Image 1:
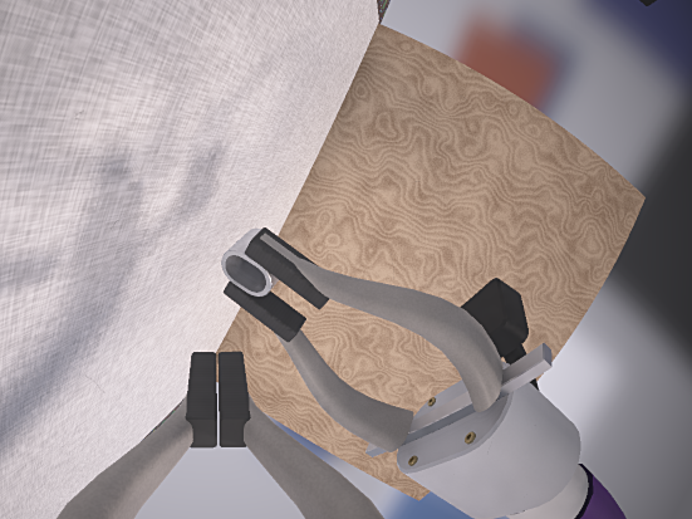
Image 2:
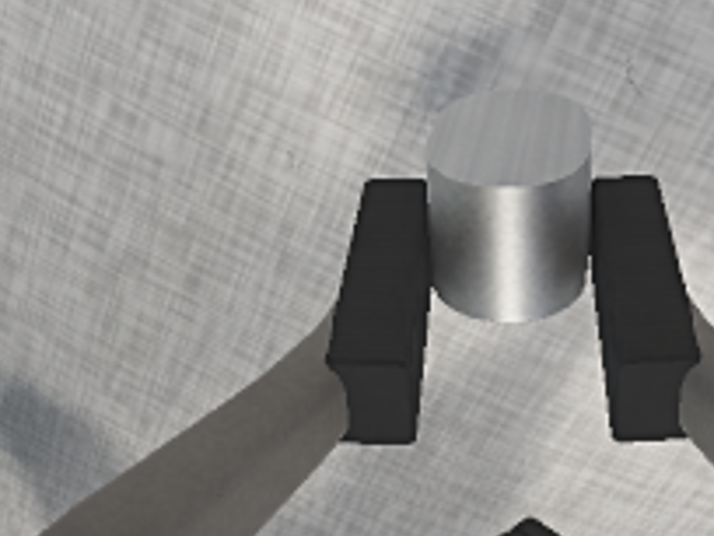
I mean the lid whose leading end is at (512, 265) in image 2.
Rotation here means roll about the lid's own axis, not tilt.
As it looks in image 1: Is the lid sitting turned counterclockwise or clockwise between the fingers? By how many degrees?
counterclockwise, 7°

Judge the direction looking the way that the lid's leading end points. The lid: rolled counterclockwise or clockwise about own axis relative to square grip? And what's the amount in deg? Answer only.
clockwise, 7°

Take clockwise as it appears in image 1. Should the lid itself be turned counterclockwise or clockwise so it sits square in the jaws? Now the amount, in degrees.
clockwise, 7°

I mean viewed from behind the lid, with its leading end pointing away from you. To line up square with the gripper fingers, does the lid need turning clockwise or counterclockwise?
counterclockwise
